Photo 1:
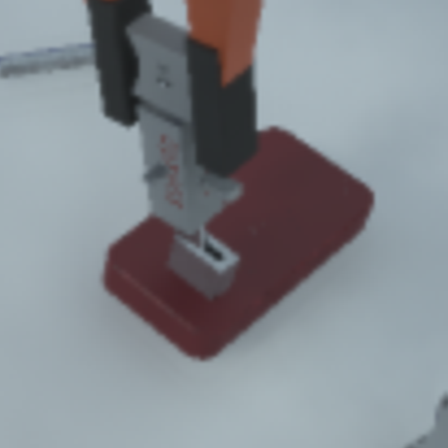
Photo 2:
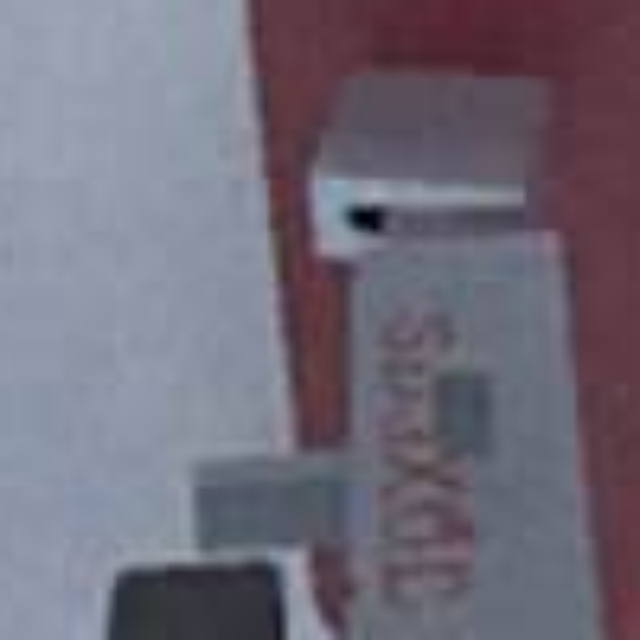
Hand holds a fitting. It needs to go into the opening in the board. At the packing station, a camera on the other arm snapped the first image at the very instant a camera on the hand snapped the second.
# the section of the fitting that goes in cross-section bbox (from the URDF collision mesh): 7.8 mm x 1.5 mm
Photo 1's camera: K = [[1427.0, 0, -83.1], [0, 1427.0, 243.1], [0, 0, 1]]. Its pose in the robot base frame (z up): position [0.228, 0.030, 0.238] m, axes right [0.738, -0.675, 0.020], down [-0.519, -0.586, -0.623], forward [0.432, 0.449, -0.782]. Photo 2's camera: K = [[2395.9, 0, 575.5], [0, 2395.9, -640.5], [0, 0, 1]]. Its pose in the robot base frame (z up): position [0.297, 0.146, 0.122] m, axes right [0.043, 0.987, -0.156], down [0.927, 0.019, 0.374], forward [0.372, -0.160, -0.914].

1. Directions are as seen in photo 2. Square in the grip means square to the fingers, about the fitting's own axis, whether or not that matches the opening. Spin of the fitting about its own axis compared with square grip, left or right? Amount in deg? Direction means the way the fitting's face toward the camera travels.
0°
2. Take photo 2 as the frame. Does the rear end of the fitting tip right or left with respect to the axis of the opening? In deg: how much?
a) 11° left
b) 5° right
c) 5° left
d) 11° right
d
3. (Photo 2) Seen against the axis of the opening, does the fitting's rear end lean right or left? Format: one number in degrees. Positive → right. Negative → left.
11
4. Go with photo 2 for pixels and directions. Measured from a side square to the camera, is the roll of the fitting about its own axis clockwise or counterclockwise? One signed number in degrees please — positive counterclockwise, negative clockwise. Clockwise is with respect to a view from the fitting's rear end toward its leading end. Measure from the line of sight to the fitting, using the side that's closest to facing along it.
0
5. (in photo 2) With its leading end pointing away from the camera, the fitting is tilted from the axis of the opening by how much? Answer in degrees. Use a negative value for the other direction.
9
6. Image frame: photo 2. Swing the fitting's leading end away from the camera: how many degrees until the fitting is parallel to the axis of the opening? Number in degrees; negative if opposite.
-9
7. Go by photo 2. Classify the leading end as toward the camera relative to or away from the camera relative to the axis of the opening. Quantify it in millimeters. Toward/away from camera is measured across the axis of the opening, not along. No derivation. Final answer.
Toward, 3.0 mm
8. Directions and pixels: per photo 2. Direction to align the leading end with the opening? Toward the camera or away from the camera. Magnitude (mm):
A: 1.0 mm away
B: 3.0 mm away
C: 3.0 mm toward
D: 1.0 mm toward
B
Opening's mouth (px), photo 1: [206, 247]
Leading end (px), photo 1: [190, 239]
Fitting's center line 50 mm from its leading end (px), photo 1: [169, 36]
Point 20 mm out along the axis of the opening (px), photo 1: [226, 180]
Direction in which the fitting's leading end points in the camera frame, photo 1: [0.20, 0.69, 0.69]
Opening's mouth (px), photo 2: [419, 224]
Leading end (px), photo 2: [455, 217]
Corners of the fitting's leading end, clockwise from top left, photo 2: [383, 210], [526, 200], [526, 224], [384, 233]
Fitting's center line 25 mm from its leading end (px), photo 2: [471, 576]
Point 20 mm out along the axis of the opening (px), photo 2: [328, 522]
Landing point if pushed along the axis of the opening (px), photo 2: [462, 193]
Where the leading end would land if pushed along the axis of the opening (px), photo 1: [189, 245]
